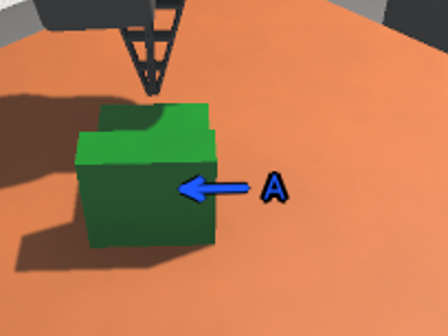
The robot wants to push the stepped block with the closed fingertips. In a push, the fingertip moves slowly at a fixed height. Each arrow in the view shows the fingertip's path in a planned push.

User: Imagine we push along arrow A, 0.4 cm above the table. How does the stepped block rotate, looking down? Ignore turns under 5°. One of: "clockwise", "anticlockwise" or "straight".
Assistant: straight
